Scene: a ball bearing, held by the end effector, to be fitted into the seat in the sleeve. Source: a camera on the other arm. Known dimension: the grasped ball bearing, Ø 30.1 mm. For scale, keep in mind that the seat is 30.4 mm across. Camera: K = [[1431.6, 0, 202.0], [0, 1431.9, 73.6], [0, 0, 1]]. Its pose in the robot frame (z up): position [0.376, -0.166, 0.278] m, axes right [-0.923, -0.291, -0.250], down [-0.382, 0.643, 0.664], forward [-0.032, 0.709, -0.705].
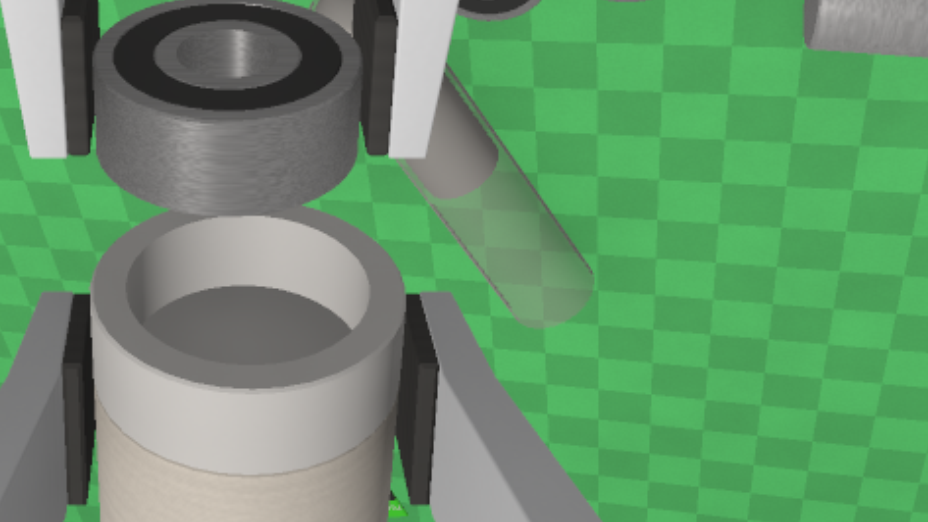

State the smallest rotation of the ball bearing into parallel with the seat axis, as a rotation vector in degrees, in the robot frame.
[0, 0, 0]
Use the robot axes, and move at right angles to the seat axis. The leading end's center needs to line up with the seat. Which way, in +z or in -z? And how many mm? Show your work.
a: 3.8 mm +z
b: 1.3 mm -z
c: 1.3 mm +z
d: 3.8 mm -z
Move right ≈ 2.7 mm, along [-0.93, -0.30, -0.22]
Move away from the camera ≈ 3.4 mm, along [0.13, 0.30, -0.94]
z: 2.7 × -0.22 + 3.4 × -0.94 = -3.8 mm
=> d
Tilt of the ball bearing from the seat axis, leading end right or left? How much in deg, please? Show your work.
Leading end at (226, 142)
10 mm back along its center line: (227, 66)
If it were straight, that would be at (227, 66)
The difference has a component of 0.0 px right
At about 8.96 px/mm, that's 0.0 / 8.96 = 0.0 mm
Its rear end leans asin(0.0 / 10) = 0° that way
=> 0°
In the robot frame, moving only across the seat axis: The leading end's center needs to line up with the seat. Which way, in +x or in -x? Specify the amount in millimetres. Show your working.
Move right ≈ 2.7 mm, along [-0.93, -0.30, -0.22]
Move away from the camera ≈ 3.4 mm, along [0.13, 0.30, -0.94]
x: 2.7 × -0.93 + 3.4 × 0.13 = -2.1 mm
=> -x, 2.1 mm
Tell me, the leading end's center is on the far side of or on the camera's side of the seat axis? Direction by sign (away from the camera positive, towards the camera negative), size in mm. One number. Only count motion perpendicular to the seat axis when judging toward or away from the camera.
-3.4
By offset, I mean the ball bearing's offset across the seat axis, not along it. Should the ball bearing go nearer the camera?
No
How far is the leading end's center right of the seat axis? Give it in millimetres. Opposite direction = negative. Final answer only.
-2.7
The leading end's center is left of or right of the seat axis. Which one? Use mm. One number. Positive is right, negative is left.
-2.7
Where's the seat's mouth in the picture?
(247, 284)
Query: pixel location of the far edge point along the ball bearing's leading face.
(228, 79)
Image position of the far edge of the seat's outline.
(247, 215)
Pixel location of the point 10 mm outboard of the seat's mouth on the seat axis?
(248, 218)
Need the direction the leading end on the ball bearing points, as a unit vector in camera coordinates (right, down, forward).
[0.00, 0.88, 0.48]
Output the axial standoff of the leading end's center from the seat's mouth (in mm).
22.8 mm
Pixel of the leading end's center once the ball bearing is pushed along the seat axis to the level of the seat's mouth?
(225, 301)
